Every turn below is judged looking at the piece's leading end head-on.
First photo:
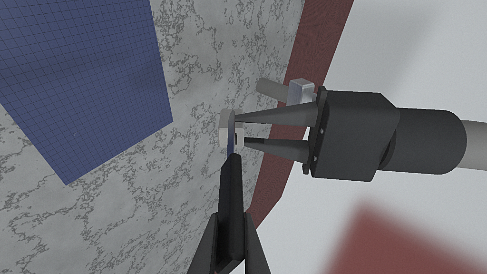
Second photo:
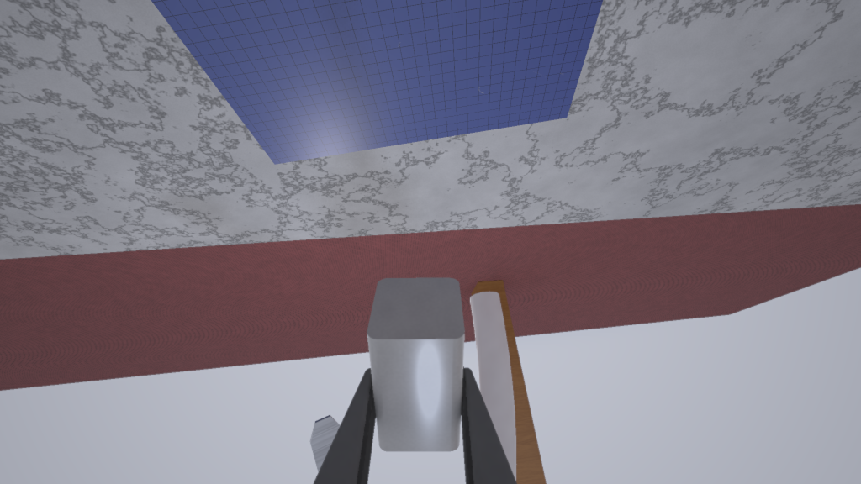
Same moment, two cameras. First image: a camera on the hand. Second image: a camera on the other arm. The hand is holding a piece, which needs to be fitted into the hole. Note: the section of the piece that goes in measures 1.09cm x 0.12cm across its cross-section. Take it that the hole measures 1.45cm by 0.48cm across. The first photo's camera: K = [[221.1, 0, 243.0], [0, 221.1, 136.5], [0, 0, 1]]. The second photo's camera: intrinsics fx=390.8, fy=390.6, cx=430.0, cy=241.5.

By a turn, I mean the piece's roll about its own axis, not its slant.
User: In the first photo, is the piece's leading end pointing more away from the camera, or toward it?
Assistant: Away
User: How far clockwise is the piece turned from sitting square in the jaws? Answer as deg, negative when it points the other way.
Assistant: -28.8
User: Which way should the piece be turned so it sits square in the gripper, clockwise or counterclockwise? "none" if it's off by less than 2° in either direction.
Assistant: Clockwise
